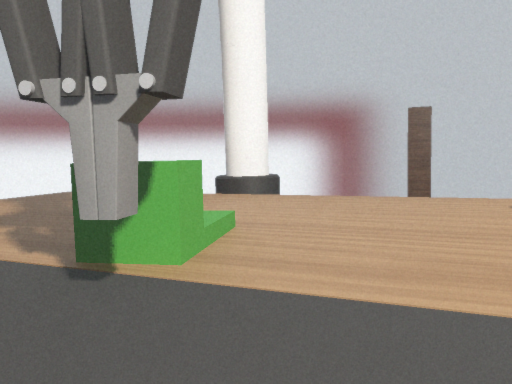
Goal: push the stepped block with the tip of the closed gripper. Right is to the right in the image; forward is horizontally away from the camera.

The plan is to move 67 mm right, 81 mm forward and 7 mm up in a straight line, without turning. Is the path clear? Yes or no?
Yes
